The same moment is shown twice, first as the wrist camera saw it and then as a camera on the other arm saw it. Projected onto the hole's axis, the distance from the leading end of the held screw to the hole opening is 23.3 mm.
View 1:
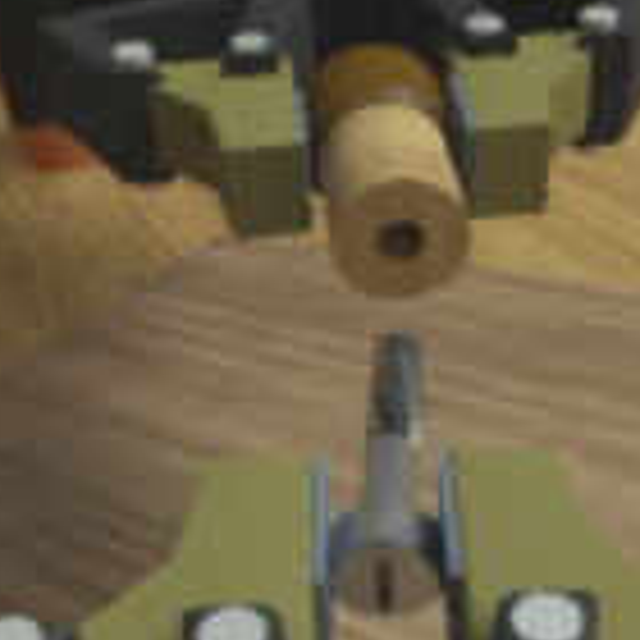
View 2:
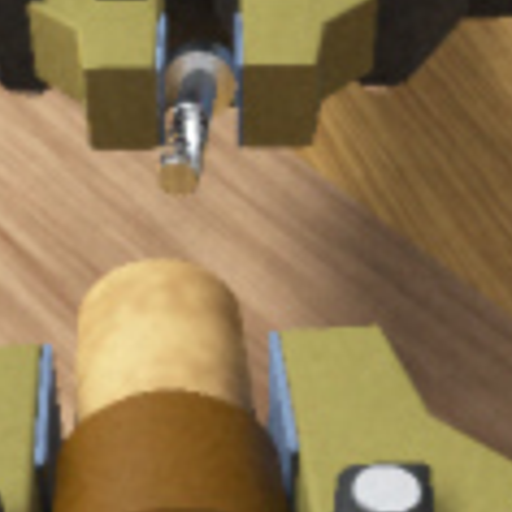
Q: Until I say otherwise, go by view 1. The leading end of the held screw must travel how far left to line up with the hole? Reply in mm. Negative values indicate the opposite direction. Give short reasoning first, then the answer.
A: Tip at (399, 348), hole at (400, 241)
Gap along the axis ≈ 23.3 mm
Pushed straight in, it lands at (374, 225)
Its miss has a component of 22.2 px left
Scale that way ≈ 8.92 px/mm
Offset = 22.2 / 8.92 = 2.5 mm
=> -2.5
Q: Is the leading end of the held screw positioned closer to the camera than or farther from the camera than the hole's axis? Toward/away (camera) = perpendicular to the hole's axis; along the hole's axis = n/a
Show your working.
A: View 1: tip at (399, 348), hole at (400, 241)
View 2: tip at (177, 179), hole at (159, 325)
Let g be the gap along the axis, d the offset away from view 1's camera, and s the offset to the right in view 1
s ≈ -2.5 mm
In view 1 it looks 10.0 mm out along the axis: 0.53 g + 0.85 d + 0.01 s = 10.0
In view 2 it looks 16.4 mm out along the axis: 0.63 g - 0.77 d + 0.12 s = 16.4
Solving: g = 23.2 mm, d = -2.7 mm
=> Closer
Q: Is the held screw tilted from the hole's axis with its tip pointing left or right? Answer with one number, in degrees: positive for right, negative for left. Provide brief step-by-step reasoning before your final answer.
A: Tip at (399, 348)
20 mm back along its center line: (390, 497)
If it were straight, that would be at (427, 488)
The difference has a component of 38.1 px left
At about 11.83 px/mm, that's 38.1 / 11.83 = 3.2 mm
Its tail end leans asin(3.2 / 20) = 9° that way, so its tip points right
=> 9
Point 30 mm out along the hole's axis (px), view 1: (438, 408)
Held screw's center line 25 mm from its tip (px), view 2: (199, 86)
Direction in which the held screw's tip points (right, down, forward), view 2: [-0.13, 0.55, -0.82]
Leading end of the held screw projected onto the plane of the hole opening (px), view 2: (188, 304)
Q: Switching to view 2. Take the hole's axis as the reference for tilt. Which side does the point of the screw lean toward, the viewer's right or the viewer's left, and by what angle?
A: The viewer's left, 9°
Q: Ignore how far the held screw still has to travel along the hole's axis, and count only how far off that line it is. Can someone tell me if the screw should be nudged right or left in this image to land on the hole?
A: It should be nudged left.
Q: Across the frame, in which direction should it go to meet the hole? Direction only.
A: left
